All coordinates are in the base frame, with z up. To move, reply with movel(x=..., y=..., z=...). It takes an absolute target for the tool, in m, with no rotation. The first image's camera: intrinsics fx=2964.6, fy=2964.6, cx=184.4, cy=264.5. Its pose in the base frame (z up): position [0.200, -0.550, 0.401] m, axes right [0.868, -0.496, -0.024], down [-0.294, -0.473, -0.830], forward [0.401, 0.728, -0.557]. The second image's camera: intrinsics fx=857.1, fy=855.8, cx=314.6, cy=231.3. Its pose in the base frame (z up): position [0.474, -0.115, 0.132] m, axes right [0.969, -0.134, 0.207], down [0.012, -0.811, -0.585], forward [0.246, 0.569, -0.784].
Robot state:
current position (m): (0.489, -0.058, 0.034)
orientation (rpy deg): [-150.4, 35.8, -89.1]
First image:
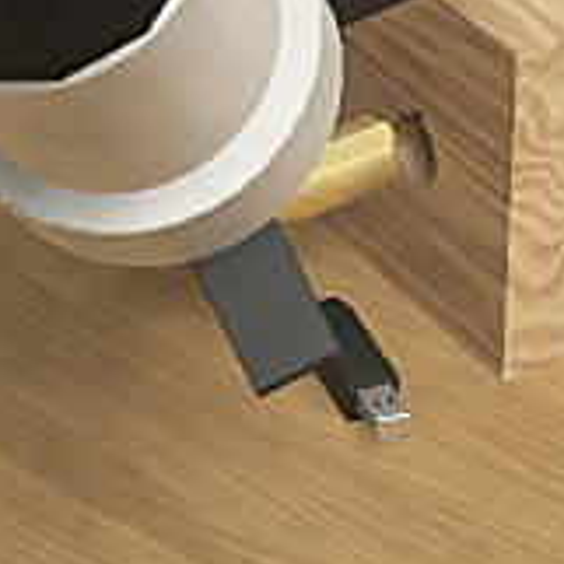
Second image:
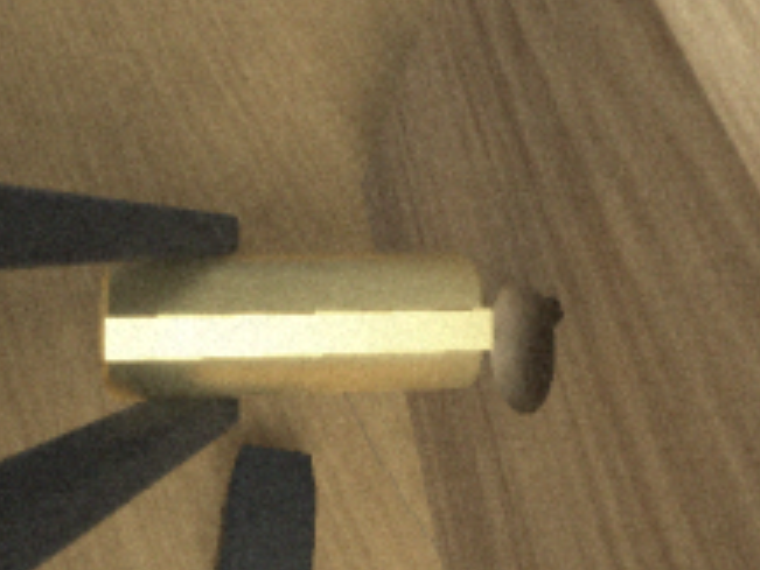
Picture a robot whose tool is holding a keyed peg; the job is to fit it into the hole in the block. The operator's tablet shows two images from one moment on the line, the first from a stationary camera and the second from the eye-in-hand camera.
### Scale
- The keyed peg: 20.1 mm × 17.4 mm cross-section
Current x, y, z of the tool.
(0.489, -0.058, 0.034)

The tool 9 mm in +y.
movel(x=0.489, y=-0.049, z=0.034)
